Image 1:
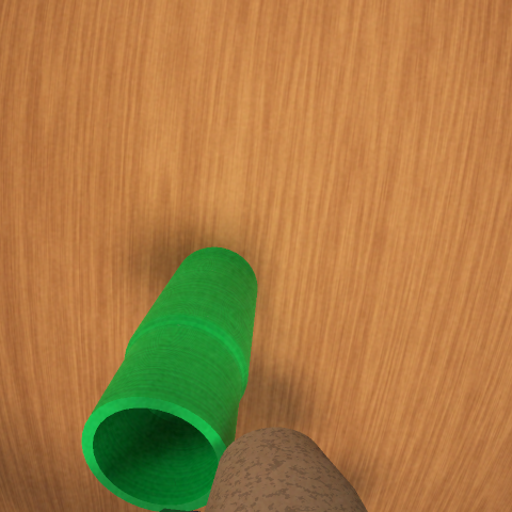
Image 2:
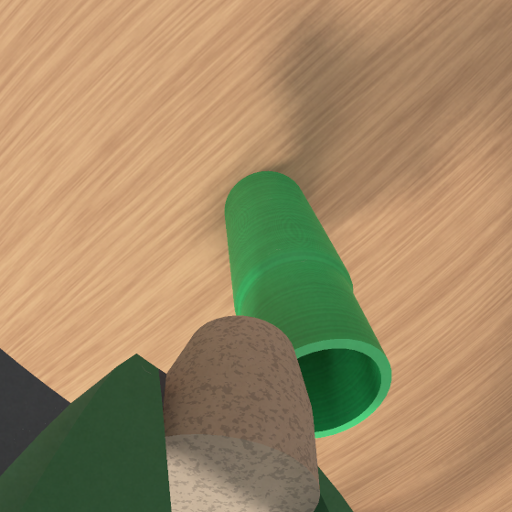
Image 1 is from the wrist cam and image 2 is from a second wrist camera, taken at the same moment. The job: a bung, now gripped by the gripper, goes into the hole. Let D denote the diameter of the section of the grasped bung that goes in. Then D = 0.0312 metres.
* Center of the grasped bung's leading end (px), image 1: [271, 472]
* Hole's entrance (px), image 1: [154, 460]
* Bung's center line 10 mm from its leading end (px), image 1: [277, 499]
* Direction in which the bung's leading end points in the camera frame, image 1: [-0.14, -0.17, 0.97]
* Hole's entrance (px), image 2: [323, 394]
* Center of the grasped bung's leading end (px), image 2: [240, 359]
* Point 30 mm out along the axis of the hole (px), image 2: [351, 486]
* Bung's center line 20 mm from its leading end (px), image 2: [230, 423]
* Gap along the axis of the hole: 4 mm
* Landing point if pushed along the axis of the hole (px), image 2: [239, 348]
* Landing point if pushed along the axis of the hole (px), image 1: [271, 461]
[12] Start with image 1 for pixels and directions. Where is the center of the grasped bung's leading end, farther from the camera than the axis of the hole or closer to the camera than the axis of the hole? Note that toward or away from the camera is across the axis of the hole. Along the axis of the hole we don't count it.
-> Closer
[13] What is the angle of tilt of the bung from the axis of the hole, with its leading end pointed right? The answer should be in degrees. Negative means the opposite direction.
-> -6
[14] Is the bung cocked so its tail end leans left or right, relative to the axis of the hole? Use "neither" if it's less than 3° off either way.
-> Right
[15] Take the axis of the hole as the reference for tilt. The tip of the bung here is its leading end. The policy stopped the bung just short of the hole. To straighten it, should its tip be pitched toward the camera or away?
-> Its tip should be pitched toward the camera.
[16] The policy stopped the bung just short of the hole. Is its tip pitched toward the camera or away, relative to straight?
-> Its tip is pitched away from the camera.
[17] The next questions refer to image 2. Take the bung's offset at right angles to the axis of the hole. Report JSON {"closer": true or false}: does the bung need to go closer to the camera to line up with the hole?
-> {"closer": false}
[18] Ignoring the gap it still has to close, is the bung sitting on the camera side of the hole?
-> Yes
